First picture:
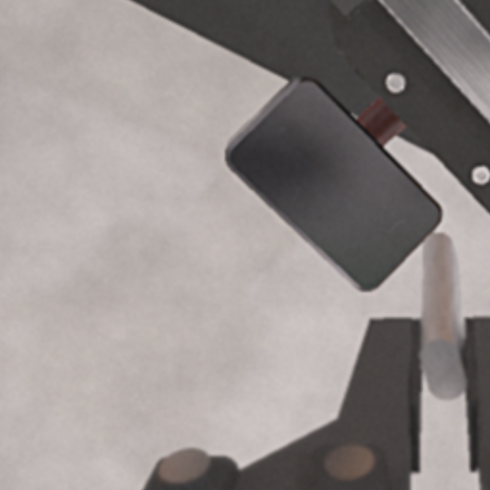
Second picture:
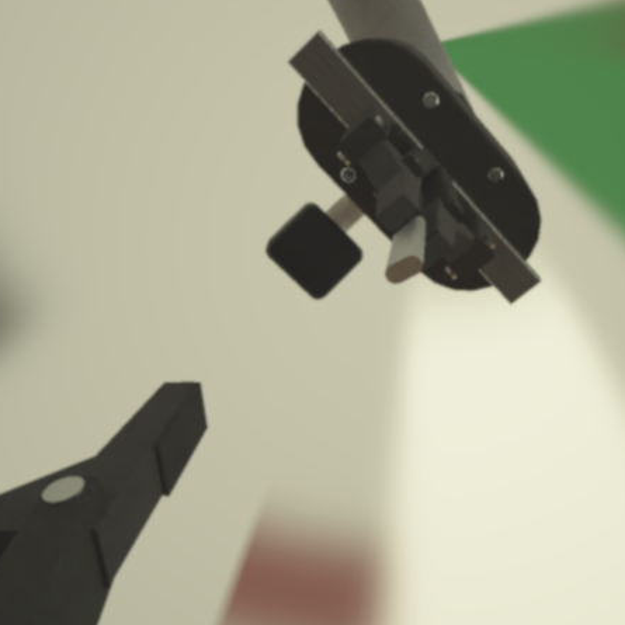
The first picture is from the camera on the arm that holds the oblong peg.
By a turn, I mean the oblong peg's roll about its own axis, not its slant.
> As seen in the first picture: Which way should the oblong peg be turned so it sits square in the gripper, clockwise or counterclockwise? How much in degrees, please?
12 degrees clockwise
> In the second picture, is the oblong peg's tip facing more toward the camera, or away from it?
Toward
